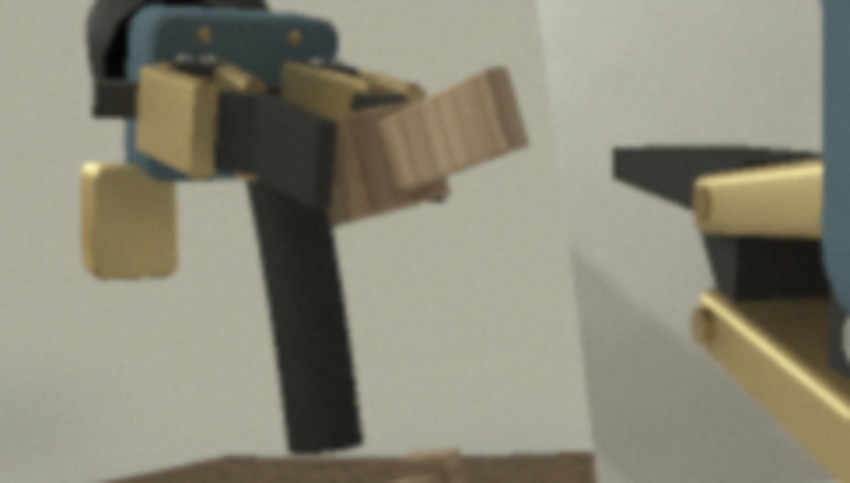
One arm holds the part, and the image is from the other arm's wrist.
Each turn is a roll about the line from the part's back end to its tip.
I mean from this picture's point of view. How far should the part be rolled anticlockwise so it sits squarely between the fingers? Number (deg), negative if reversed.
-10

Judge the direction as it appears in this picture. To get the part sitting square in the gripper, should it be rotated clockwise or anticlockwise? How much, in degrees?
10° clockwise
